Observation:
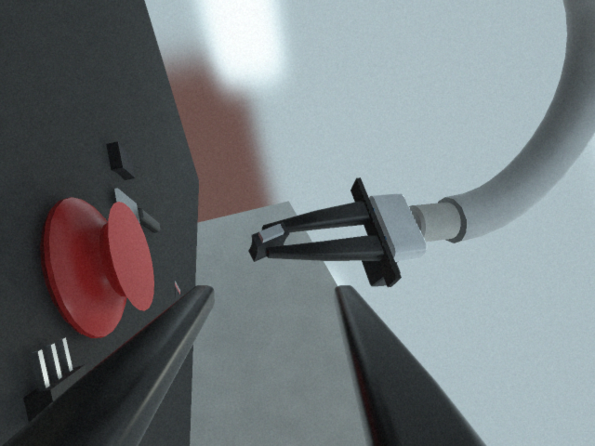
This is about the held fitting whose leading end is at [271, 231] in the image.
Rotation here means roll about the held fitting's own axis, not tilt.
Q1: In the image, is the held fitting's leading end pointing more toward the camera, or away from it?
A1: Toward
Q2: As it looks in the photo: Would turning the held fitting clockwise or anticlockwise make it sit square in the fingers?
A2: Clockwise
